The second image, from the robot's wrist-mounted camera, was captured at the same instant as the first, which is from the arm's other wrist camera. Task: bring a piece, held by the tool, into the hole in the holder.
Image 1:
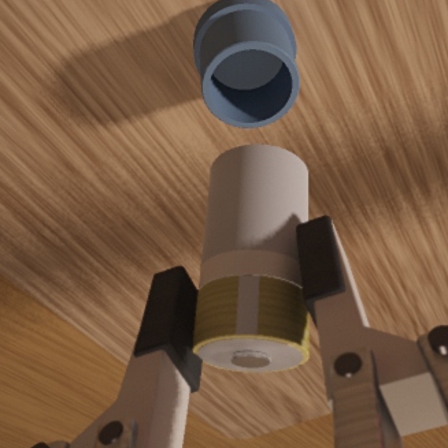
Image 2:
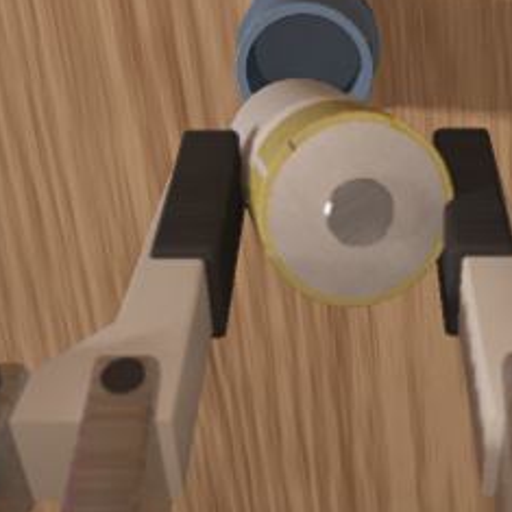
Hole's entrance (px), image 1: (251, 88)
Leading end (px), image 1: (259, 174)
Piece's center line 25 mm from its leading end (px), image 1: (255, 257)
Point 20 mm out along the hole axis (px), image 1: (257, 123)
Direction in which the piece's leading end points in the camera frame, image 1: [0.04, -0.86, 0.50]
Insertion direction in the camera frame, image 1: [-0.10, -0.71, 0.69]
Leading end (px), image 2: (298, 148)
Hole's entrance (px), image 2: (304, 71)
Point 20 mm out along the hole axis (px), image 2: (299, 96)
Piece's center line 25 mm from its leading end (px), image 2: (323, 174)
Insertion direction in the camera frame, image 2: [0.00, -0.30, 0.95]
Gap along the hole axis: 46 mm
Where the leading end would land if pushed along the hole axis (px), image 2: (309, 81)
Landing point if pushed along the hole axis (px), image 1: (245, 83)
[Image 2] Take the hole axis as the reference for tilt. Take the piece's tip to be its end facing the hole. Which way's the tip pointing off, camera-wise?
Away from the camera.
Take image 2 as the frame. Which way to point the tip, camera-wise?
Toward the camera.
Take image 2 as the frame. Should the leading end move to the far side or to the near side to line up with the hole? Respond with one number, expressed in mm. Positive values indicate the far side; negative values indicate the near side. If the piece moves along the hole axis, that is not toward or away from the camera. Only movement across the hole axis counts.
-2
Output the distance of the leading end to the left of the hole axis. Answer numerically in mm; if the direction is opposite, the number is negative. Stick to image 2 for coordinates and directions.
-1
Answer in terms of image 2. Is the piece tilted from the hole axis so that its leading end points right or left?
Left
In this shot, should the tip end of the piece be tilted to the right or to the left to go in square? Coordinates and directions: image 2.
It should be tilted to the right.
